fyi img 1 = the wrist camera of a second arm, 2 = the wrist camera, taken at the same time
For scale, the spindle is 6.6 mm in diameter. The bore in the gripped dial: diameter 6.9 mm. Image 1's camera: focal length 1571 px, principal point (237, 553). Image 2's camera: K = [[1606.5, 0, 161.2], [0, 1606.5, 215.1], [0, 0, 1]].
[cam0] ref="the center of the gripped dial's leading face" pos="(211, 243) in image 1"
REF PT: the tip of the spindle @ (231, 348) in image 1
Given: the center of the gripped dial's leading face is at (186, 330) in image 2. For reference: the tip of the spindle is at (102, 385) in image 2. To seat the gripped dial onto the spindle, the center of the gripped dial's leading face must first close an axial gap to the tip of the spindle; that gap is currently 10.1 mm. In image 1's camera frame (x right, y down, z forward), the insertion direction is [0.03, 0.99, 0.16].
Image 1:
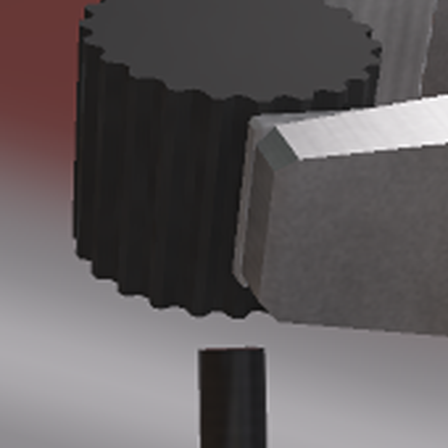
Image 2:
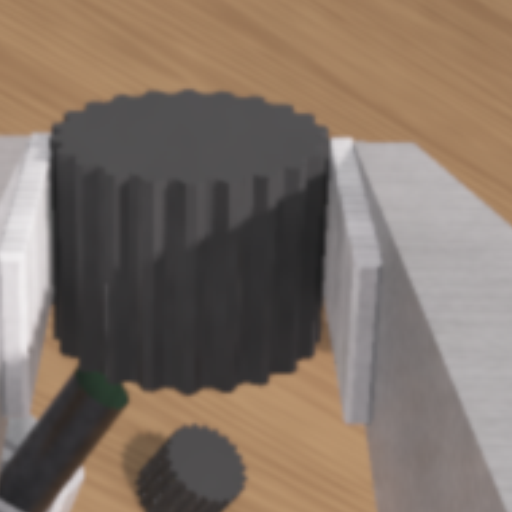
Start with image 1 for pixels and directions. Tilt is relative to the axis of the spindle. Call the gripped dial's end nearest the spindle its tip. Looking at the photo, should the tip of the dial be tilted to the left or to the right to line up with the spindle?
To the right.
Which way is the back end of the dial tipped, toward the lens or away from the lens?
Toward the lens
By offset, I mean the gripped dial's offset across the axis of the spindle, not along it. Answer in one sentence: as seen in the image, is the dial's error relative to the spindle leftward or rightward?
Its error is leftward.
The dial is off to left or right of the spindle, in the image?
Left
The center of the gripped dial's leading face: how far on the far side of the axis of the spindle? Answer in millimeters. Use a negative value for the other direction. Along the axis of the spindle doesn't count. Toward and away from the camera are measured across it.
+3.4
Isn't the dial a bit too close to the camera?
No
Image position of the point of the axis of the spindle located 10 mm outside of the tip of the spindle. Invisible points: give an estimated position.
(228, 242)
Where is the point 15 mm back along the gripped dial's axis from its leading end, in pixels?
(225, 98)
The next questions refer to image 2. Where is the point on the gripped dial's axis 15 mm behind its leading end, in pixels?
(189, 191)
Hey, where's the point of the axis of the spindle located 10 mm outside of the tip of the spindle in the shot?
(154, 315)
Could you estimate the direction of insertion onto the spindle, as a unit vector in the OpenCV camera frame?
[-0.54, 0.75, 0.39]
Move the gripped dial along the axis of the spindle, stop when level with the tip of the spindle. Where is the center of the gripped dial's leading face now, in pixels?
(133, 400)
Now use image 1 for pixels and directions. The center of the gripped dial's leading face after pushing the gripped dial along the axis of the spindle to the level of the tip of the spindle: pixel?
(214, 347)
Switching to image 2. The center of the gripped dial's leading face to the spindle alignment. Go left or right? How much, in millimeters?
3.5 mm left
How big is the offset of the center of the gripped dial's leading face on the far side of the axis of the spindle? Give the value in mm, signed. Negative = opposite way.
+1.5
